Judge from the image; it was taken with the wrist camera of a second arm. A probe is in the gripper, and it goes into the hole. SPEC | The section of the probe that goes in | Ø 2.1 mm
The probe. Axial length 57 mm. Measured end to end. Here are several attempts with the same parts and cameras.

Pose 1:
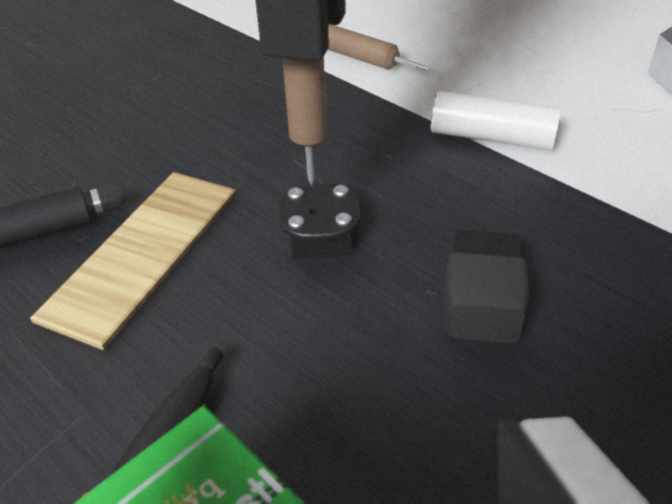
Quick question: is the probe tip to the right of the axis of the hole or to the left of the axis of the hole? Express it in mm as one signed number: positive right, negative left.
0.0

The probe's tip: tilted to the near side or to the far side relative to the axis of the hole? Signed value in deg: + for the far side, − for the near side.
0

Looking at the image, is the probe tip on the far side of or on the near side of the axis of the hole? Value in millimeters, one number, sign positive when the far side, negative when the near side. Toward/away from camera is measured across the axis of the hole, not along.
0.0

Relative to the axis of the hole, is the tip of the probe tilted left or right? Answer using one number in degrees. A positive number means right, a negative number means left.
0

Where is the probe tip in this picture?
[311, 185]

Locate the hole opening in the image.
[313, 211]

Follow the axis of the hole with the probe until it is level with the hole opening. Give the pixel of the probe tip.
[313, 211]

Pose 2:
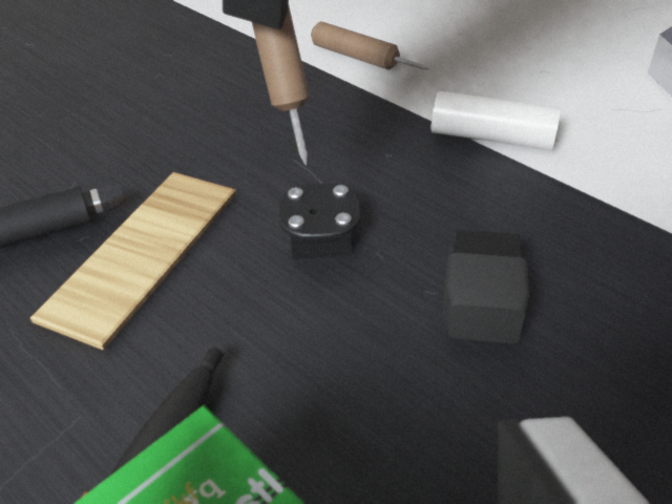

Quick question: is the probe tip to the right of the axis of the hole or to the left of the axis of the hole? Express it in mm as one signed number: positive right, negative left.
-1.2

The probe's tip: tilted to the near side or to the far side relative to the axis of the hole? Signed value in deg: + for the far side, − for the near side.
-25

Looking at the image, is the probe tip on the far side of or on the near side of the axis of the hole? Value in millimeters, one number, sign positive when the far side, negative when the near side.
-4.5

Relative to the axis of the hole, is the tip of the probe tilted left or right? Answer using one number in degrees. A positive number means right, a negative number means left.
9

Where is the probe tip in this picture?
[305, 165]

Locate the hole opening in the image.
[313, 211]

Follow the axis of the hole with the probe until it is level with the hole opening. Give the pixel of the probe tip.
[309, 221]

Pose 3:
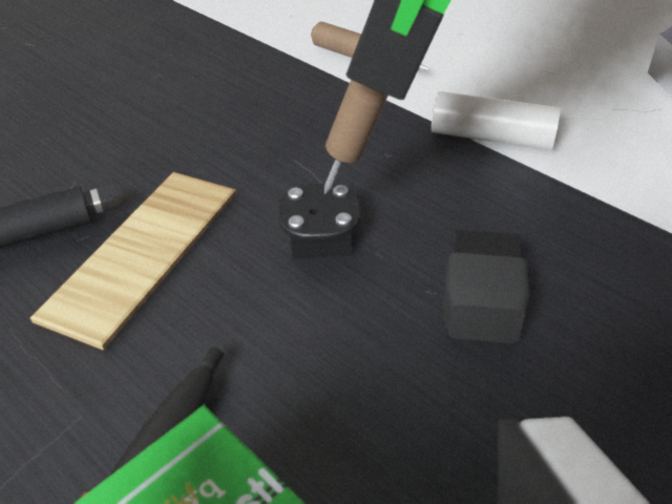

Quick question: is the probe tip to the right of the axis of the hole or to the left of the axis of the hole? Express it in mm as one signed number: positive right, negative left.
3.8

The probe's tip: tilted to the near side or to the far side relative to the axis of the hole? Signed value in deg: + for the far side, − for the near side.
6

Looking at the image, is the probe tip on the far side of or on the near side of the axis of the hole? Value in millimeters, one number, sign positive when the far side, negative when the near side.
0.6

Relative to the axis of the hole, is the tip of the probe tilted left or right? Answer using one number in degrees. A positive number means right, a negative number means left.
-19

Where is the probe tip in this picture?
[325, 193]

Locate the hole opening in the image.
[313, 211]

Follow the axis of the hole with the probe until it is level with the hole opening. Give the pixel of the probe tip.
[325, 209]

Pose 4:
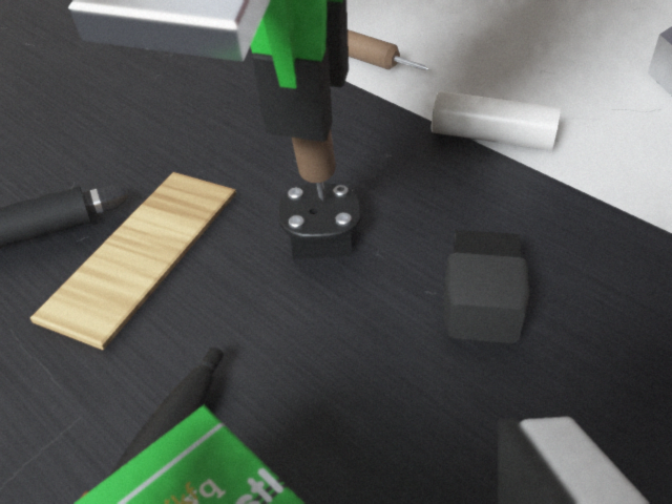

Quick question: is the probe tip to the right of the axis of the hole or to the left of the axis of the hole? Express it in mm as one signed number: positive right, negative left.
3.1

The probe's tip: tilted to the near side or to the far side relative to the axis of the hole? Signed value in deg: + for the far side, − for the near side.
18

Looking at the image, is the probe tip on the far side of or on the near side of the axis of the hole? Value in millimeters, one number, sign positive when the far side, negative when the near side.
3.3

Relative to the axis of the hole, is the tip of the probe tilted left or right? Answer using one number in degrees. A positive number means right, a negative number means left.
4

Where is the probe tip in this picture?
[323, 200]

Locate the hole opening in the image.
[313, 211]

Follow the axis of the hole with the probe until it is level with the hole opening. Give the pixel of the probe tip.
[323, 203]

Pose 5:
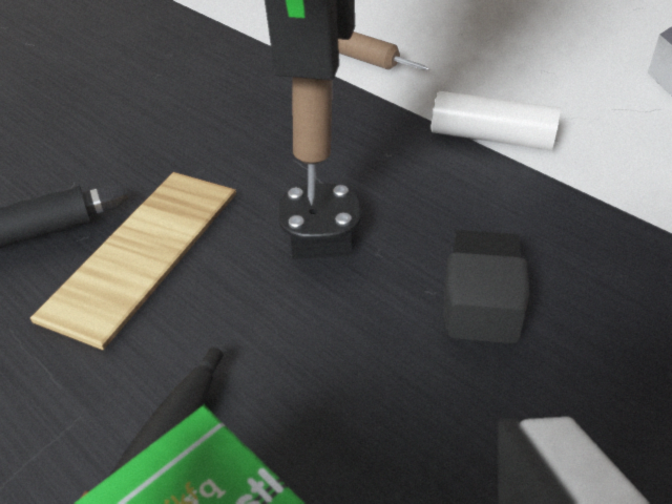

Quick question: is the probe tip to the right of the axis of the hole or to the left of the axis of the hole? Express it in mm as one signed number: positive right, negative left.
-0.4

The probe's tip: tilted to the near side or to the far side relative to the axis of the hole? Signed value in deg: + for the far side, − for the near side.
-5

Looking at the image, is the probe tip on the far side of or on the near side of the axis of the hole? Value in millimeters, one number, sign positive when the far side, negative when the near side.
-2.0

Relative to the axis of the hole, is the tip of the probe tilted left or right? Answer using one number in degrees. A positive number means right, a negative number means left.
-3

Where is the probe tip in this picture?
[311, 205]

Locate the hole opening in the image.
[313, 211]

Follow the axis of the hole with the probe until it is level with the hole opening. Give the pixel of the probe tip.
[312, 216]

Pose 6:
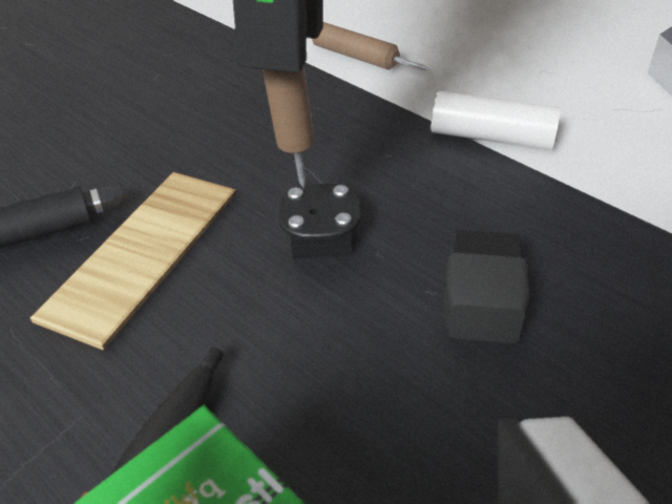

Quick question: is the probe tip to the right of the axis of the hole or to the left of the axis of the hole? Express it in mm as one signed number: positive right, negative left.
-2.4

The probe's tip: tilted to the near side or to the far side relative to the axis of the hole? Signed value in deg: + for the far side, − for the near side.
4

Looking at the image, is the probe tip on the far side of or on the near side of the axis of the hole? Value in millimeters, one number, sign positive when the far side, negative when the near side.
0.5

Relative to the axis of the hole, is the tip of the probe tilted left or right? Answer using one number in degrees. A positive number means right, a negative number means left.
4

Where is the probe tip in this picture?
[303, 188]

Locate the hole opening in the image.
[313, 211]

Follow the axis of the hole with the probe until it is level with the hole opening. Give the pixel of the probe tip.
[305, 210]
